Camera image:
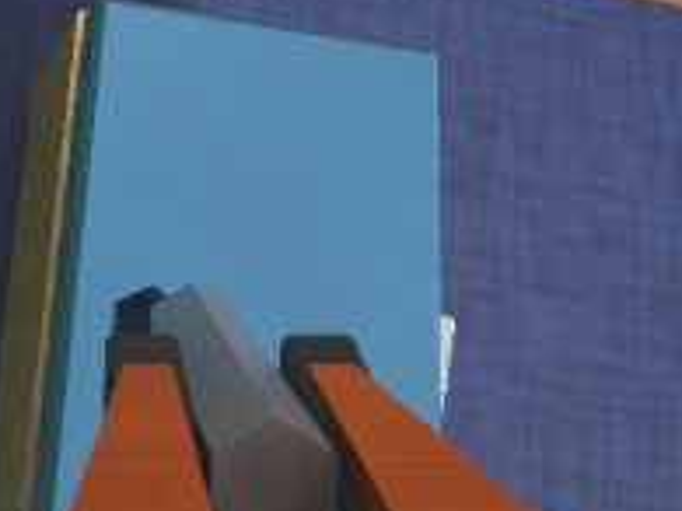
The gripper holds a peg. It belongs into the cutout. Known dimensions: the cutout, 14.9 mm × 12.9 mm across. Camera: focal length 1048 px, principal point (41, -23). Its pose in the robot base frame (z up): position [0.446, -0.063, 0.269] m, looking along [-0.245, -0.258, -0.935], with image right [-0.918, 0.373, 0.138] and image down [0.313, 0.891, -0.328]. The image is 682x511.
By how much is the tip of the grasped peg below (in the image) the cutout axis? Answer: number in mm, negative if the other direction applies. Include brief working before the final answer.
Leading end at (191, 330), cutout at (150, 330)
Gap along the axis ≈ 36.0 mm
Pushed straight in, it lands at (133, 332)
Its miss has a component of 3.0 px toward the bottom of the picture
Scale that way ≈ 6.25 px/mm
Offset = 3.0 / 6.25 = 0.5 mm
So: +0.5
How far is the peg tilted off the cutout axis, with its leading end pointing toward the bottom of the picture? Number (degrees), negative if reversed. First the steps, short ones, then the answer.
Leading end at (191, 330)
50 mm back along its center line: (272, 487)
If it were straight, that would be at (339, 322)
The difference has a component of 166.5 px toward the bottom of the picture
At about 11.96 px/mm, that's 166.5 / 11.96 = 13.9 mm
Its rear end leans asin(13.9 / 50) = 16° that way, so its leading end points toward the top of the picture
So: -16
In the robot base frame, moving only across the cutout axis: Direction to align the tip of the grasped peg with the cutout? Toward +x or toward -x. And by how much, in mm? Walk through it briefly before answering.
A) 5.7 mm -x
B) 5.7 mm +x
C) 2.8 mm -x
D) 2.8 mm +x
Move to the right ≈ 2.8 mm, along [-0.93, 0.38, 0.00]
Move toward the bottom of the picture ≈ -0.5 mm, along [0.38, 0.93, 0.00]
x: 2.8 × -0.93 + -0.5 × 0.38 = -2.8 mm
So: C
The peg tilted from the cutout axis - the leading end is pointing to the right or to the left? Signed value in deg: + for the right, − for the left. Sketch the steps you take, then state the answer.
Leading end at (191, 330)
50 mm back along its center line: (272, 487)
If it were straight, that would be at (339, 322)
The difference has a component of 70.0 px to the left
At about 10.58 px/mm, that's 70.0 / 10.58 = 6.6 mm
Its rear end leans asin(6.6 / 50) = 8° that way, so its leading end points to the right
So: +8
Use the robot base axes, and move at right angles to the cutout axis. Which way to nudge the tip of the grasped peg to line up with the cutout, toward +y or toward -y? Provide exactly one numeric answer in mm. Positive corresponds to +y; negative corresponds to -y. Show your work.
Move to the right ≈ 2.8 mm, along [-0.93, 0.38, 0.00]
Move toward the bottom of the picture ≈ -0.5 mm, along [0.38, 0.93, 0.00]
y: 2.8 × 0.38 + -0.5 × 0.93 = 0.6 mm
So: +0.6
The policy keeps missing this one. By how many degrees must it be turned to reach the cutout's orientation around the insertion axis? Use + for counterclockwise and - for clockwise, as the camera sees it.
-8°
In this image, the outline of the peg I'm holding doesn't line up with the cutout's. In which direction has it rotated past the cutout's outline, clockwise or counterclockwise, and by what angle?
Counterclockwise, 8°.
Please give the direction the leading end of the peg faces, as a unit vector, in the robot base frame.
[-0.23, -0.21, -0.95]
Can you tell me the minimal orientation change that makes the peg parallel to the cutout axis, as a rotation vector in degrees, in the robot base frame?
[12, -13, 0]
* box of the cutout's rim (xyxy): [111, 286, 188, 374]
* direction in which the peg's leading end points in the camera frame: [0.00, 0.06, 1.00]
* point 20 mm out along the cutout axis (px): (181, 328)
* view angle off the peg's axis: 17°
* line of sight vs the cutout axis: 14°
